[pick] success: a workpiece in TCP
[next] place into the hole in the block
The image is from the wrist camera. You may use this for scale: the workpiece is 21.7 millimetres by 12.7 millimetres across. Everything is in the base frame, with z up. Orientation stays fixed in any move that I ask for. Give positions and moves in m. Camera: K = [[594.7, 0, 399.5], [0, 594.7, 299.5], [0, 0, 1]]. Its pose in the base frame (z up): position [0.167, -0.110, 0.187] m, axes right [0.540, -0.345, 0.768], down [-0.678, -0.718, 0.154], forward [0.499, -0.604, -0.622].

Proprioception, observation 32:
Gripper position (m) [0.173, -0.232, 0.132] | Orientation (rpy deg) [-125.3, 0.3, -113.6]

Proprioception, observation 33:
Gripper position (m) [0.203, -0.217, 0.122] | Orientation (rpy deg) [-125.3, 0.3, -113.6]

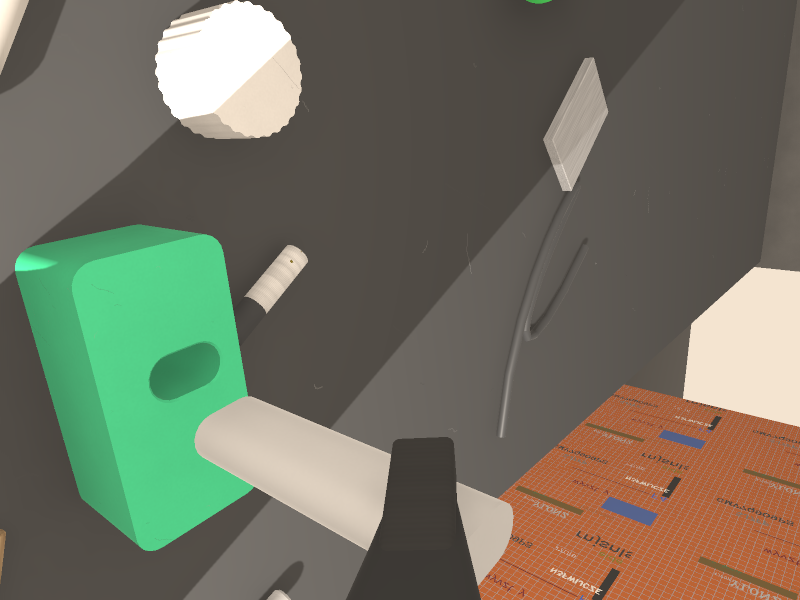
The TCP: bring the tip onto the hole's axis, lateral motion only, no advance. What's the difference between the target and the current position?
[0.006, 0.009, 0.000]

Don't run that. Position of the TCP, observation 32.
[0.173, -0.232, 0.132]

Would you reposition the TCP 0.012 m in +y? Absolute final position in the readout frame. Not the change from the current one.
[0.203, -0.205, 0.122]
